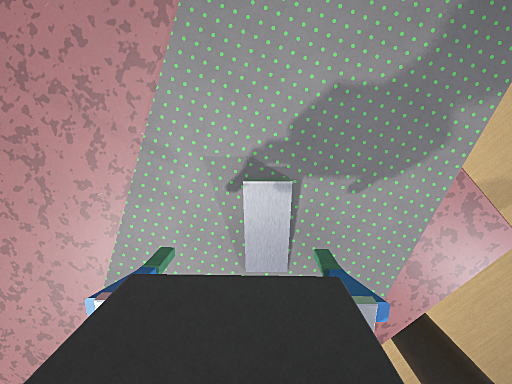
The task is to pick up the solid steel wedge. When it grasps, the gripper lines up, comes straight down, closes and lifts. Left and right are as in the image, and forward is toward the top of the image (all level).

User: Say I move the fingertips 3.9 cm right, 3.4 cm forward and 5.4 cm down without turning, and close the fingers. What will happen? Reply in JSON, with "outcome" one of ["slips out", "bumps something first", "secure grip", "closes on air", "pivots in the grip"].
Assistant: {"outcome": "secure grip"}

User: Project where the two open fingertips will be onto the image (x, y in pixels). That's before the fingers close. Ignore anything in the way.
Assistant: (236, 189) and (344, 190)

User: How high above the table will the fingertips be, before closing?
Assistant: 1.0 cm

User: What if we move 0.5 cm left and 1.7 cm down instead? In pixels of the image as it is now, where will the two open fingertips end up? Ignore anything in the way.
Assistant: (177, 241) and (302, 242)

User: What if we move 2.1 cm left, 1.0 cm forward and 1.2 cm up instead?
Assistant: (135, 245) and (285, 247)

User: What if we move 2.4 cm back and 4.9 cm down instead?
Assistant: (196, 250) and (299, 251)

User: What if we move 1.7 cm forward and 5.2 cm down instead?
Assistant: (194, 208) and (301, 209)

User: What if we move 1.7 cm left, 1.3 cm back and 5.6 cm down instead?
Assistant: (180, 236) and (281, 237)

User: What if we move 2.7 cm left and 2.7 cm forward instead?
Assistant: (134, 216) and (277, 217)

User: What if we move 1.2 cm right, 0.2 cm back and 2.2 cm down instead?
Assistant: (199, 240) and (321, 242)
